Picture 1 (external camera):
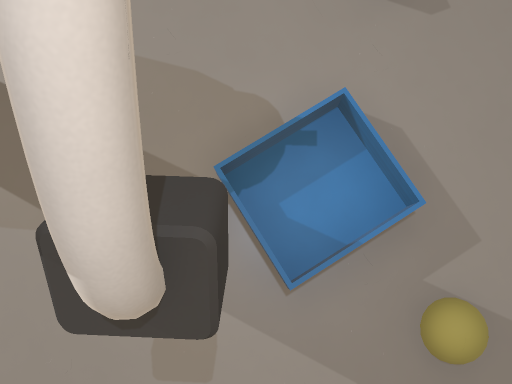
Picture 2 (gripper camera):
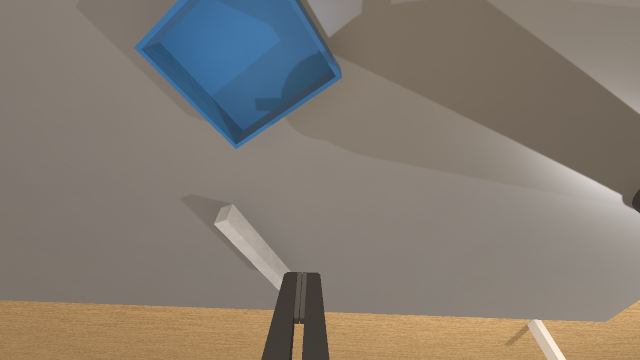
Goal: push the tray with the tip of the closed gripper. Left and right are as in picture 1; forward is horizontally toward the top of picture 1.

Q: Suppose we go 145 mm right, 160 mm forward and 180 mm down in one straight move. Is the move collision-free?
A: No
